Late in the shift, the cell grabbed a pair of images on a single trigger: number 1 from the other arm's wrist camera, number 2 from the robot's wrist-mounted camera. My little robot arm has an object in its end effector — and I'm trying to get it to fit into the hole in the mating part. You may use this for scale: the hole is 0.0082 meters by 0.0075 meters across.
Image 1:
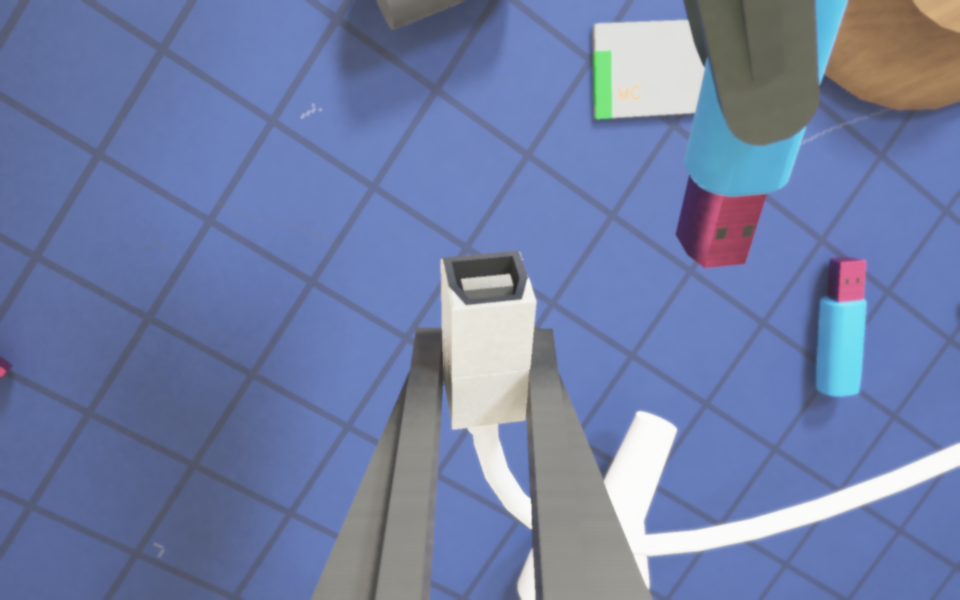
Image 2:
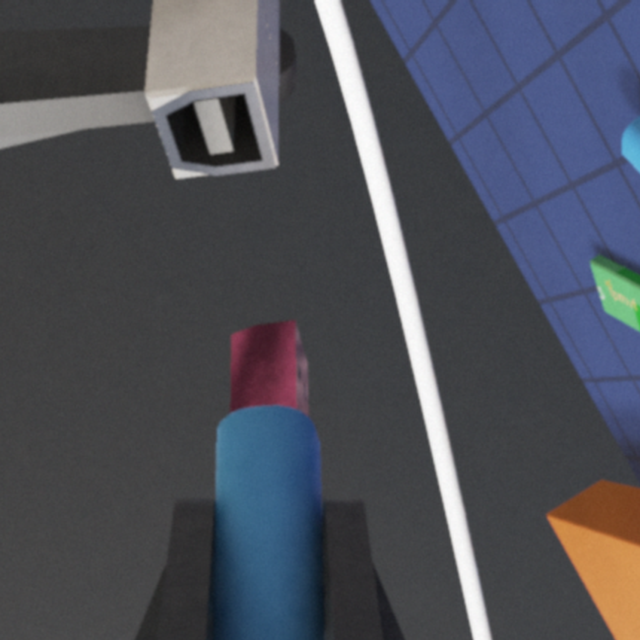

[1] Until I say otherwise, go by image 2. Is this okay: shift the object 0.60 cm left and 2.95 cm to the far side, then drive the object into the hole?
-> Not yet. That move goes the wrong way. Shift the object 0.60 cm left and 2.95 cm to the near side. Then slide it straight in.
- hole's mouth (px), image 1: [487, 277]
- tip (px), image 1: [713, 250]
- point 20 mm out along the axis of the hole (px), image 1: [491, 142]
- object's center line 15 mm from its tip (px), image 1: [740, 151]
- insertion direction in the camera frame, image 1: [-0.02, 0.74, 0.68]
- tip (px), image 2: [269, 344]
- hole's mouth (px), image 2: [213, 133]
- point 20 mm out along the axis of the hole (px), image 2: [205, 306]
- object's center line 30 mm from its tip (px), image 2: [269, 589]
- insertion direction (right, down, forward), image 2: [0.00, -0.85, 0.53]
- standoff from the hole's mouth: 0.15 cm
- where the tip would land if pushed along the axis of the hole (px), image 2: [269, 333]
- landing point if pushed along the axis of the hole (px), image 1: [710, 259]
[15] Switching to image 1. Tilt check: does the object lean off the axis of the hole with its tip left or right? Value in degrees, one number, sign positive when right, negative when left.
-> 0
